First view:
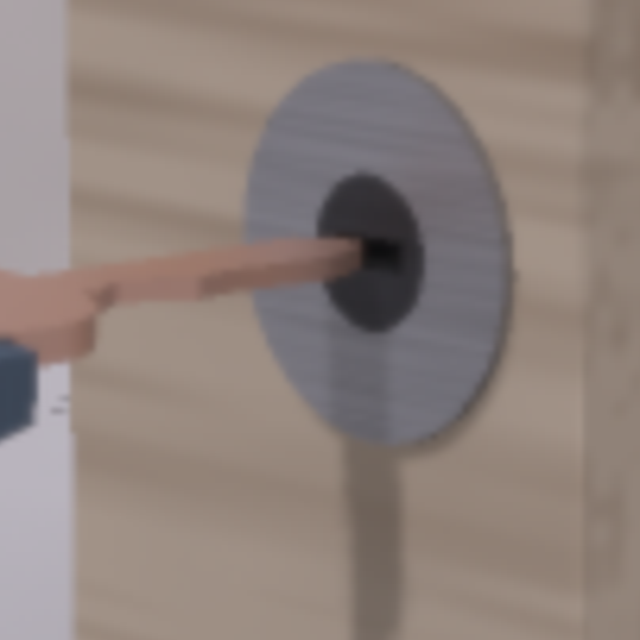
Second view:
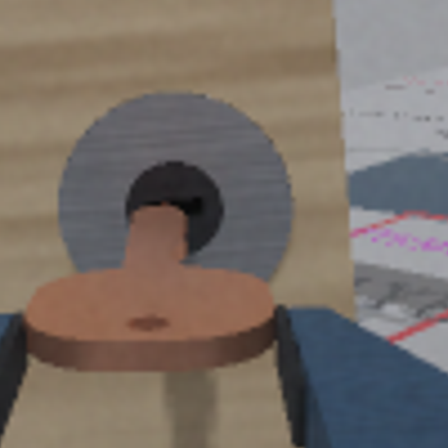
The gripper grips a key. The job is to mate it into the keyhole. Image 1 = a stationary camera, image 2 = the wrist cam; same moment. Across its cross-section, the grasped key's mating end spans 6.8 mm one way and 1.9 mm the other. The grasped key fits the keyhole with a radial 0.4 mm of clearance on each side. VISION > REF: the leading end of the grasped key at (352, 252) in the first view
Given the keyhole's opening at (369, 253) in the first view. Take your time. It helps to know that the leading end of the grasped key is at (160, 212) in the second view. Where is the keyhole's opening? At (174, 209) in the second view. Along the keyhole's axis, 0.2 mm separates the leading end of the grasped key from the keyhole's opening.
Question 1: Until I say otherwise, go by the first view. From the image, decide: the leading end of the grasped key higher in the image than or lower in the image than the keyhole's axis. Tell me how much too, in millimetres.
Higher, 0.3 mm
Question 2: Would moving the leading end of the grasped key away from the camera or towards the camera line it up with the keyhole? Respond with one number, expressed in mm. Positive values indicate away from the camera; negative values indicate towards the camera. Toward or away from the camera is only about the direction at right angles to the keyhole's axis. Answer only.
-1.8
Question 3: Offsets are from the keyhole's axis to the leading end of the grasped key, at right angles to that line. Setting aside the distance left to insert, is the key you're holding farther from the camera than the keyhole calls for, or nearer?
Farther
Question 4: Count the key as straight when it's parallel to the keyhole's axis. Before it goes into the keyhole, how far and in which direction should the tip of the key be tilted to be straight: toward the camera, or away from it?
2.9° toward the camera
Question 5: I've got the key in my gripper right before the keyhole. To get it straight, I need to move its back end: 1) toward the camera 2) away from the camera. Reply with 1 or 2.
2
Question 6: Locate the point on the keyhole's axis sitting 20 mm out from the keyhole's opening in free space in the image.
(174, 282)
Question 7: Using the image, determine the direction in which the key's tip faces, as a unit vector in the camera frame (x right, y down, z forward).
[0.70, -0.12, 0.71]
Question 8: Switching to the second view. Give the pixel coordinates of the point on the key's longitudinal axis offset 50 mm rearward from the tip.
(149, 334)
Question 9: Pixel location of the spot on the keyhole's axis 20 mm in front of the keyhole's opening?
(164, 250)
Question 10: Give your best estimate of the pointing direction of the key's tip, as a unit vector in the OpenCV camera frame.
[0.01, -0.16, 0.99]
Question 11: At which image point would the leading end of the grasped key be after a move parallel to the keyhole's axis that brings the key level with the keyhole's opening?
(160, 211)
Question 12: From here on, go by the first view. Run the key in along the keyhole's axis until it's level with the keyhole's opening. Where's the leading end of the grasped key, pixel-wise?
(354, 252)
